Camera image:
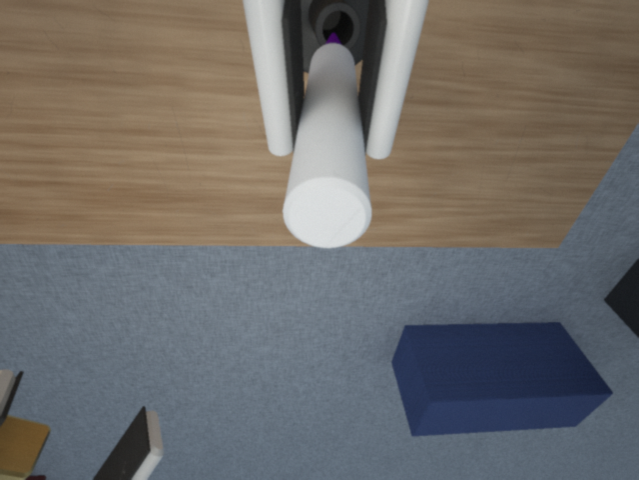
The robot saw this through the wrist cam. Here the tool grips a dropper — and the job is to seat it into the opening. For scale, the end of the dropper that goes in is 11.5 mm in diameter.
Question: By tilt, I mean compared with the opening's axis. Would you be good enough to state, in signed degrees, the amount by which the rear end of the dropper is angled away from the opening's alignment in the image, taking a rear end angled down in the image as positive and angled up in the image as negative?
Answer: +3°
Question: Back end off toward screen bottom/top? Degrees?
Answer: Toward screen bottom, 3°
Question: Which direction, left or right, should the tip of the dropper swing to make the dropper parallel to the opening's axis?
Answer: left
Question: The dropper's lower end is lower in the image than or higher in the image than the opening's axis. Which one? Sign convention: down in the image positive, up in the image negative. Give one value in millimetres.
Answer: +2
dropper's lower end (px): (333, 36)
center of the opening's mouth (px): (338, 29)
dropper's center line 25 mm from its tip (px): (333, 53)
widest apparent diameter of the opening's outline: 37 px
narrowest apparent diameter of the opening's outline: 31 px
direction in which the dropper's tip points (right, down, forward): [0.04, -0.66, 0.75]
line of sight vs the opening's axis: 12 deg
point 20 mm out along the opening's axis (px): (345, 38)
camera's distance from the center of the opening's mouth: 17.1 cm
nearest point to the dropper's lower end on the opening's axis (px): (338, 29)
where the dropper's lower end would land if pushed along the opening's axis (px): (333, 35)
